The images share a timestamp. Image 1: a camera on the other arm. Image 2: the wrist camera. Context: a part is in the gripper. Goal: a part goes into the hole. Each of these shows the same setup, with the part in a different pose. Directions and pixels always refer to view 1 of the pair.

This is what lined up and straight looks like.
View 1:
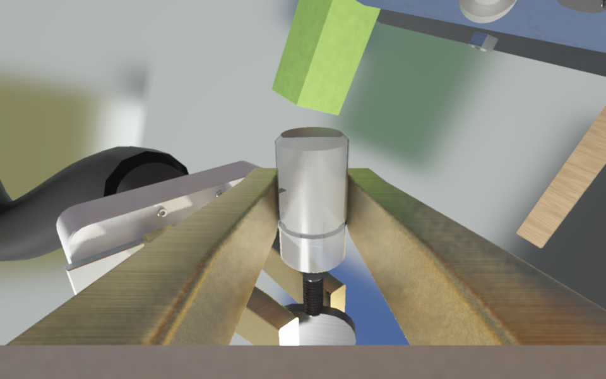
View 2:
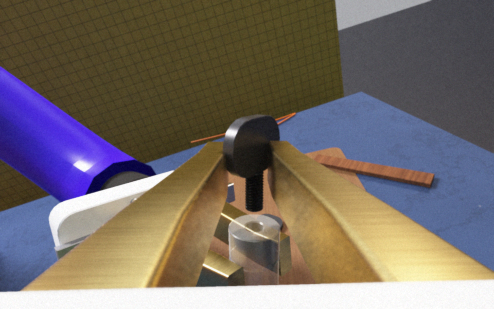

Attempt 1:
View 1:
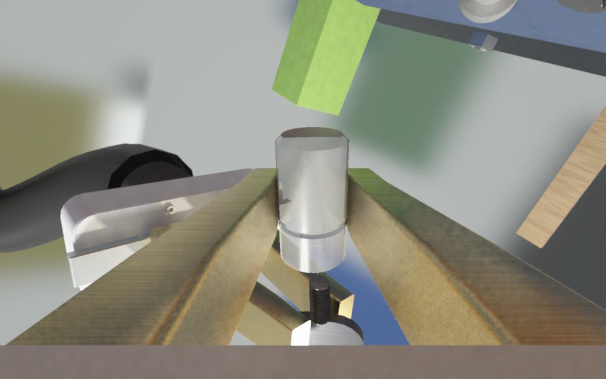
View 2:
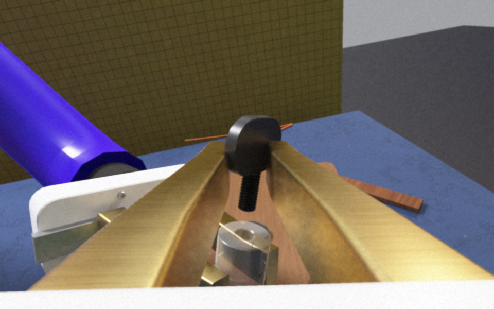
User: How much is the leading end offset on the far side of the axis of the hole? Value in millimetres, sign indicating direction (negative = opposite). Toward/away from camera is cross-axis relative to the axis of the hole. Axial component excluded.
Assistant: -2.6

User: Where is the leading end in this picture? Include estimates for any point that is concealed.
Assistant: [319, 281]

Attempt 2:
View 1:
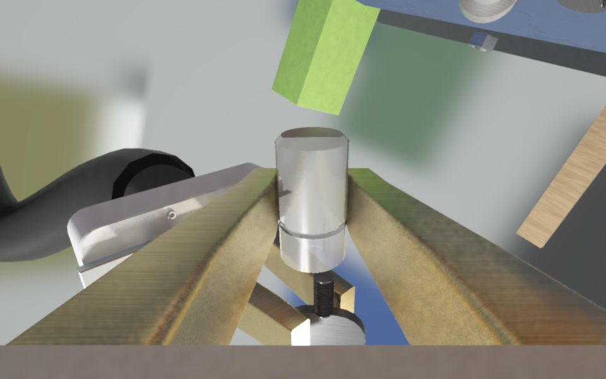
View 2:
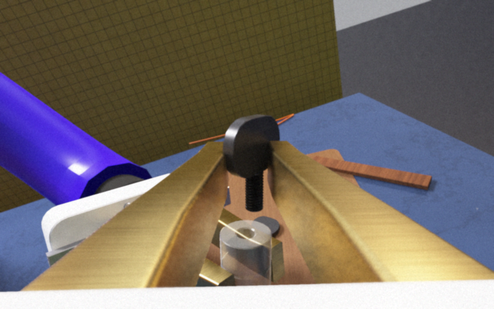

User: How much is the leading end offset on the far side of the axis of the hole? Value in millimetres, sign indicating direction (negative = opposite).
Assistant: 1.5

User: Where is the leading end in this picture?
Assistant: [323, 275]

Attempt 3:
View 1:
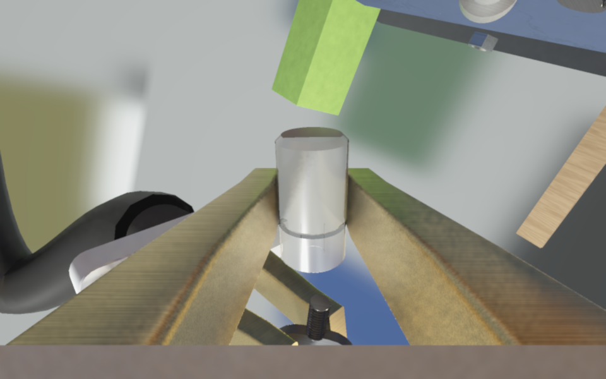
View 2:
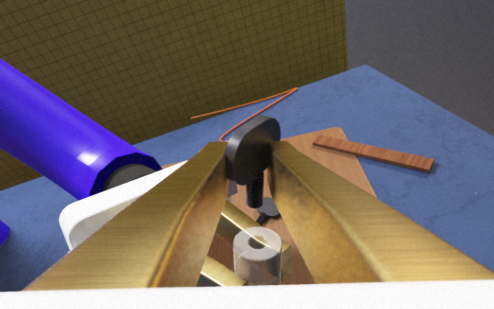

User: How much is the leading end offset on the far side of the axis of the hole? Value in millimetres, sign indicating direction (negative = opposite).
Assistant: -4.3

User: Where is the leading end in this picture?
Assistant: [320, 301]

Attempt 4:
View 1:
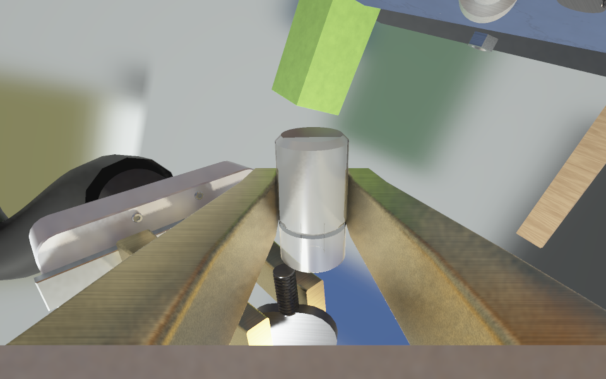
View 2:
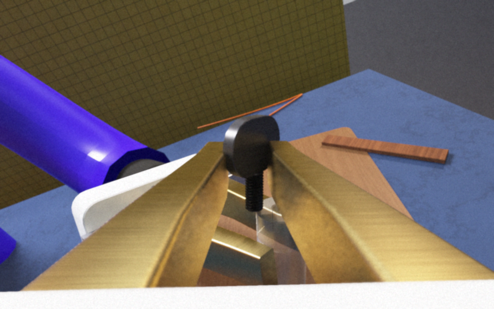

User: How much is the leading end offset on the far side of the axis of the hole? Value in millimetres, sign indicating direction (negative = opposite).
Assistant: -6.6

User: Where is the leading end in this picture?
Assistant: [283, 269]

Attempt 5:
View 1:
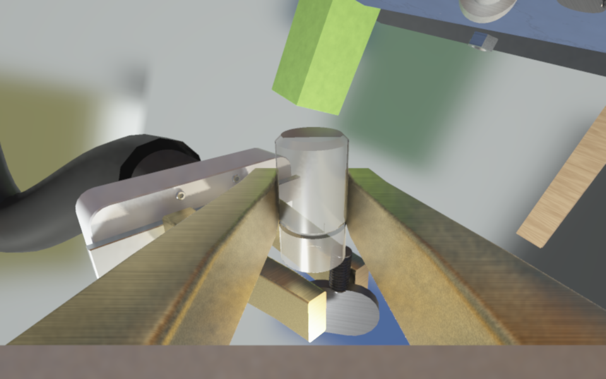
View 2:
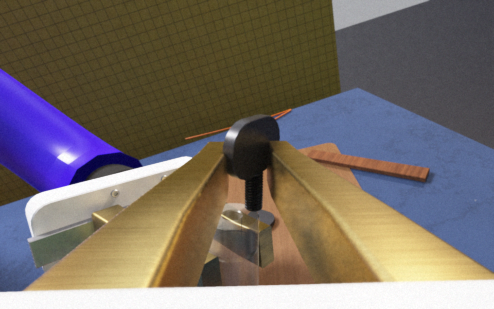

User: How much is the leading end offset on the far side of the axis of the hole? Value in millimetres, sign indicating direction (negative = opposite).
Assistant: 3.2

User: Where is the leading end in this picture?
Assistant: [341, 250]
